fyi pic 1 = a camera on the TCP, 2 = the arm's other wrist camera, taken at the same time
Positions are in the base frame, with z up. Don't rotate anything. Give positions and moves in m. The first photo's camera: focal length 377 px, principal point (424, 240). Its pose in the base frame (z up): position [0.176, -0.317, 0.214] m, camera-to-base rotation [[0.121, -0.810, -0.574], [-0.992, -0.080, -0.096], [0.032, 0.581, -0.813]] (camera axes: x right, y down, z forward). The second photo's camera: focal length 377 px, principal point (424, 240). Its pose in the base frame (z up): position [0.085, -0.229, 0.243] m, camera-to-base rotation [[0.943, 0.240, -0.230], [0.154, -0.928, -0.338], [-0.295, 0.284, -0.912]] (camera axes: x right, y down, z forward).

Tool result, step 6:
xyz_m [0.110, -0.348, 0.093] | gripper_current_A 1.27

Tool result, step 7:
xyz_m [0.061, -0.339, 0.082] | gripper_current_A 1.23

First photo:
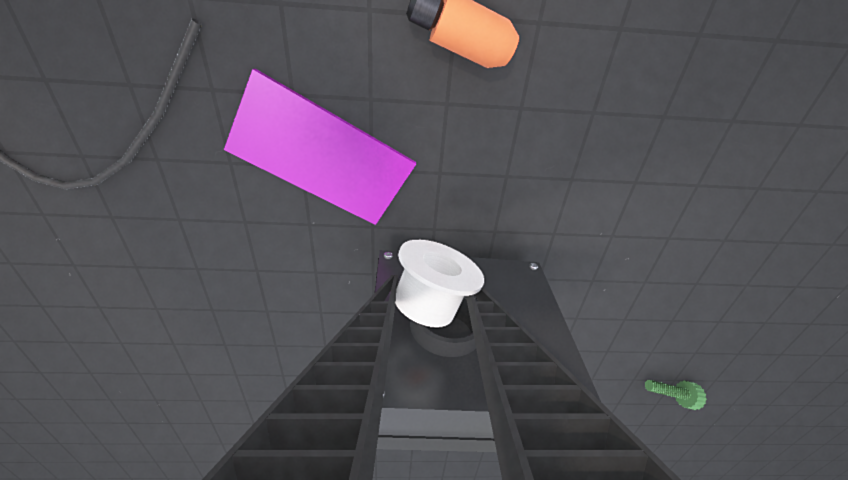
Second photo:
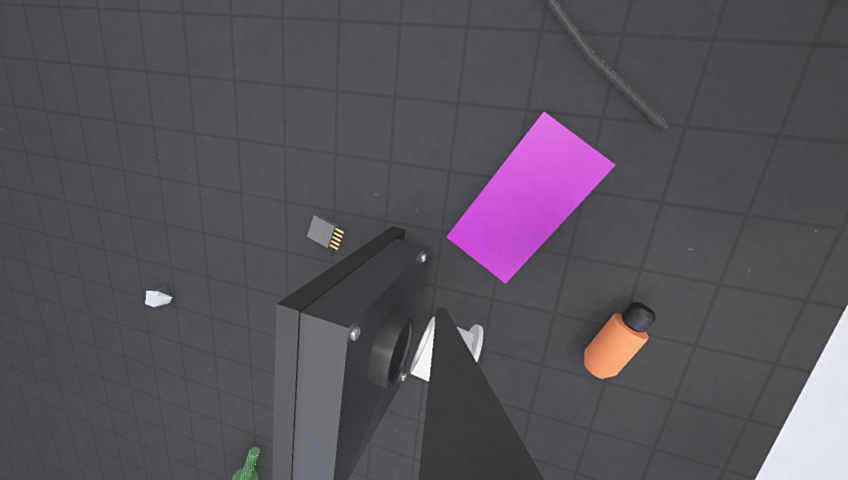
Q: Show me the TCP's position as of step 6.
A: [0.110, -0.348, 0.093]
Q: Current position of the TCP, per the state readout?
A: [0.061, -0.339, 0.082]
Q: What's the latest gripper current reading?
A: 1.23 A
